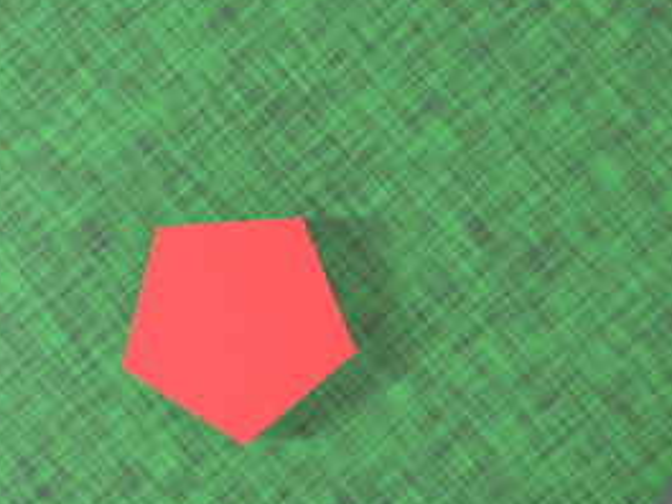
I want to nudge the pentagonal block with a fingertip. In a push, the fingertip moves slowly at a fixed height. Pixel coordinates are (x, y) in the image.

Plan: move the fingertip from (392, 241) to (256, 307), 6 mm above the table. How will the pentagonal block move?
It slides along with almost no turn.
